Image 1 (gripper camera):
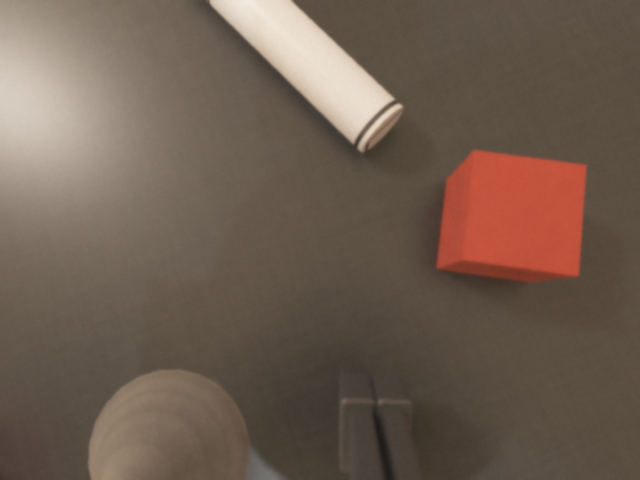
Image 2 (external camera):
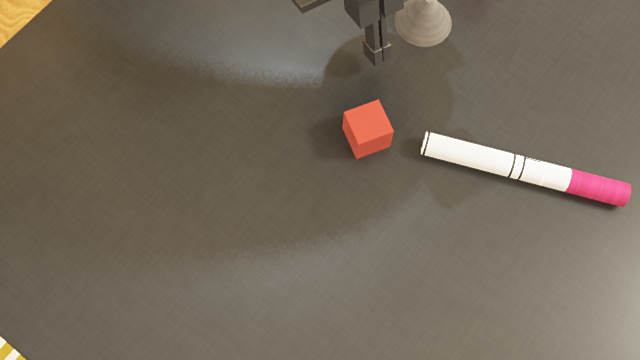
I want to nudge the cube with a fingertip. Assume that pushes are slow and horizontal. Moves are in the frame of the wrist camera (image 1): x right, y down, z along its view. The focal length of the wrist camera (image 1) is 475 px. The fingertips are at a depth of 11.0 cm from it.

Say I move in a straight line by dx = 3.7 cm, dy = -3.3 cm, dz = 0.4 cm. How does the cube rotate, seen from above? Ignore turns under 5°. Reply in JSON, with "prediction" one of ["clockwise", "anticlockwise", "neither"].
{"prediction": "anticlockwise"}
